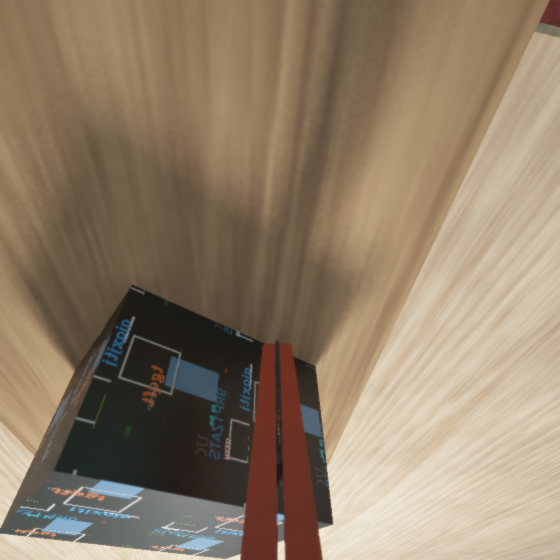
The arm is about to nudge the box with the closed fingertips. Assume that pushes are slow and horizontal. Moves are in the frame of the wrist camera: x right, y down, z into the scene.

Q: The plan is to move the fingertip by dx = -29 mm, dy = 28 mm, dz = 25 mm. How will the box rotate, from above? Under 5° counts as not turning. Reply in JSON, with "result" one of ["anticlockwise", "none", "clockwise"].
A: {"result": "none"}

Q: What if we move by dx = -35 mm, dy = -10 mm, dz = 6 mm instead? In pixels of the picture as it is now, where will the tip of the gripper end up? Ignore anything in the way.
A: (185, 326)

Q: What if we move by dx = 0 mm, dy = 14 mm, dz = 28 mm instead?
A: (277, 374)
